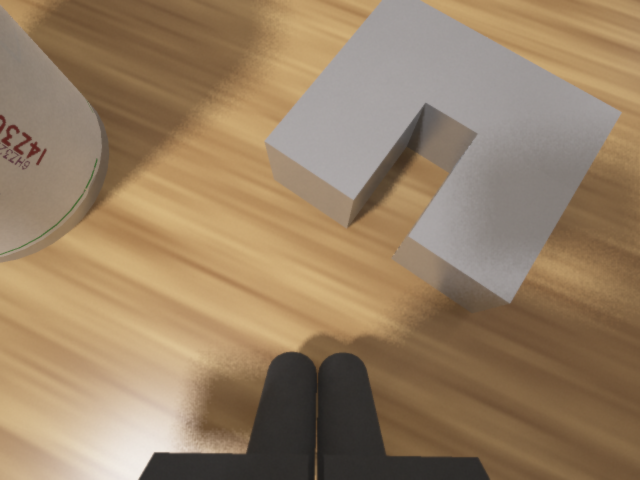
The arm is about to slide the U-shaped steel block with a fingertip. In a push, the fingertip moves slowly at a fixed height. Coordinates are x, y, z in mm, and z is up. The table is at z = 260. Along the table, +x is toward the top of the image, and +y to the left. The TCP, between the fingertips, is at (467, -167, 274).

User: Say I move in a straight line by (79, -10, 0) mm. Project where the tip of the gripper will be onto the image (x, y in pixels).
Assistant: (349, 101)

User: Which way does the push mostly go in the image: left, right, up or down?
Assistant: up

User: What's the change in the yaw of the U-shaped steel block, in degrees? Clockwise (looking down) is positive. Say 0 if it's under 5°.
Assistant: 37
